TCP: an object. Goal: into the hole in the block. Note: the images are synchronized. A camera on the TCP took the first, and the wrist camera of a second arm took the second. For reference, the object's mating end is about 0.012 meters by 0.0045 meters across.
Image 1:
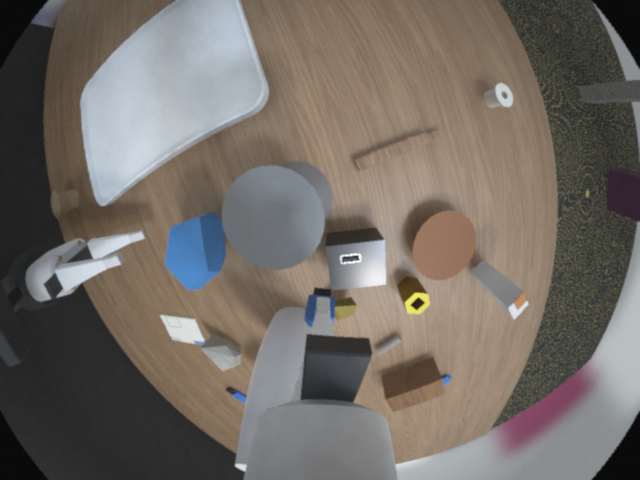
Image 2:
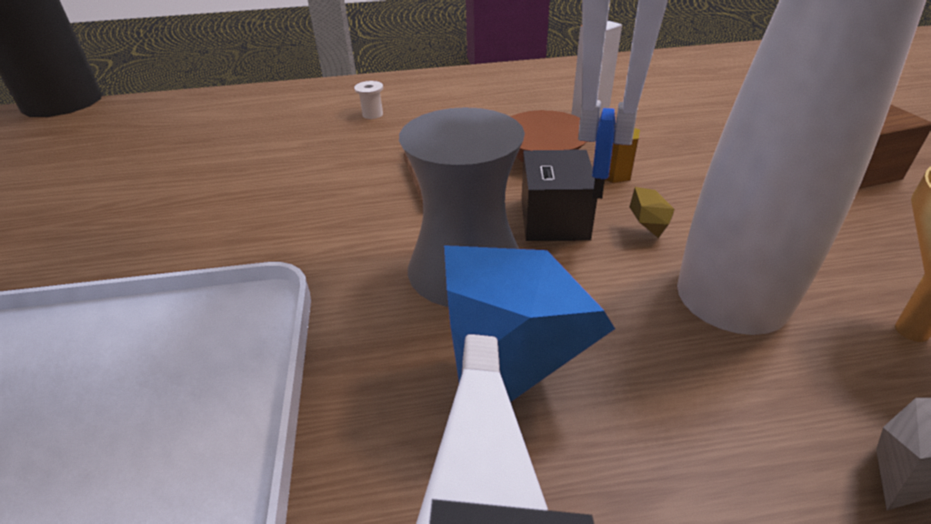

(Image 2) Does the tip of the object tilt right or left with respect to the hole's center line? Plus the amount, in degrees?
1.4° right

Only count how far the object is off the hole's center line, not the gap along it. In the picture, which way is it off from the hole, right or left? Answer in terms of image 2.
right

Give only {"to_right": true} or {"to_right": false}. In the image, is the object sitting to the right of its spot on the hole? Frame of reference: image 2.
{"to_right": true}

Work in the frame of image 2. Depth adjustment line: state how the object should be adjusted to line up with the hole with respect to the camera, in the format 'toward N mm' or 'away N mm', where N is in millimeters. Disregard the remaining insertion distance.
away 17.4 mm

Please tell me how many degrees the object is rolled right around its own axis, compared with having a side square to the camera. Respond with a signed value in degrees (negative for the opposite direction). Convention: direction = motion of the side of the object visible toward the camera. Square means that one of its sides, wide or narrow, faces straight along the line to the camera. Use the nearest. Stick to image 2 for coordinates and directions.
-0.7

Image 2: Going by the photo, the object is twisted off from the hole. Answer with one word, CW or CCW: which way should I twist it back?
CCW

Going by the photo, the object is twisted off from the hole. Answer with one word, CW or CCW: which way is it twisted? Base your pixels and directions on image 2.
CW

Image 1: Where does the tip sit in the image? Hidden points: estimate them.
(322, 290)

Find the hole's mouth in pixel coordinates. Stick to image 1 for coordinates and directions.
(350, 258)

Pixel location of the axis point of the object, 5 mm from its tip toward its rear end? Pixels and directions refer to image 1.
(322, 294)

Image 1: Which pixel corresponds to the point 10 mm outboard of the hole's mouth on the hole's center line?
(351, 265)

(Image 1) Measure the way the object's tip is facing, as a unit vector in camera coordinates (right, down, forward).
[0.06, -0.30, 0.95]

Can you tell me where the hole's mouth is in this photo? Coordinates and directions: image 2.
(547, 172)

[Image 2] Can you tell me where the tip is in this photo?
(598, 191)

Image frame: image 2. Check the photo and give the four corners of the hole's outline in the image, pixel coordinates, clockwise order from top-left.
(541, 166), (550, 166), (553, 178), (543, 179)

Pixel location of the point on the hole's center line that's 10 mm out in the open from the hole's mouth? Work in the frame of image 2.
(548, 154)

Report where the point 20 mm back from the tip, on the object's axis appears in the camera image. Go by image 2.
(603, 153)

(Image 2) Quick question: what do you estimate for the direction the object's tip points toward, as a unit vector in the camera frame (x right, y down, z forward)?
[0.05, 0.77, 0.64]

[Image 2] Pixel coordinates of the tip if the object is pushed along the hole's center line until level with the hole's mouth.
(597, 195)

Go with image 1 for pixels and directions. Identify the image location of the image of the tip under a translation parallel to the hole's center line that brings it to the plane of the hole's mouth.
(322, 289)
